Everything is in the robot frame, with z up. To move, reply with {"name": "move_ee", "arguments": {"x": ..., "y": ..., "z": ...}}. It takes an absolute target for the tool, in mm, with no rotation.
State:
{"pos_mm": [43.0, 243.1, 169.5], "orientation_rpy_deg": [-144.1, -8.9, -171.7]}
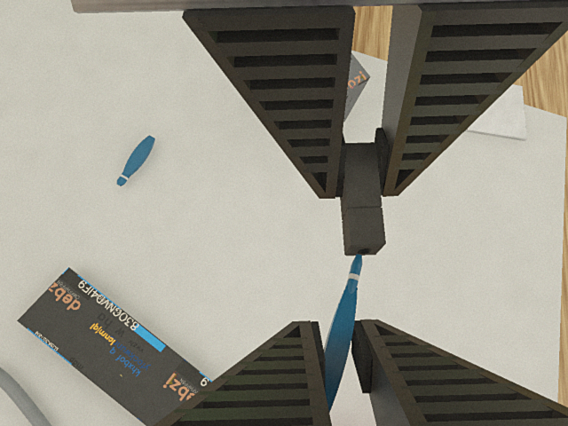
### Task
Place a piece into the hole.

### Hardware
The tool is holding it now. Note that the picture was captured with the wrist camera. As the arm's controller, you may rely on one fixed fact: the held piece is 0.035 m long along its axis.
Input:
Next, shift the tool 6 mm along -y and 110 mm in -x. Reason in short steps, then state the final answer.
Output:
Now at [43.0, 243.1, 169.5]
Move by [-110.0, -6.0, 0.0]
x: 43.0 - 110.0 = -67.0
y: 243.1 - 6.0 = 237.1
z: 169.5 + 0.0 = 169.5
=> {"name": "move_ee", "arguments": {"x": -67.0, "y": 237.1, "z": 169.5}}
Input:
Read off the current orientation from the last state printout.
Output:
[-144.1, -8.9, -171.7]
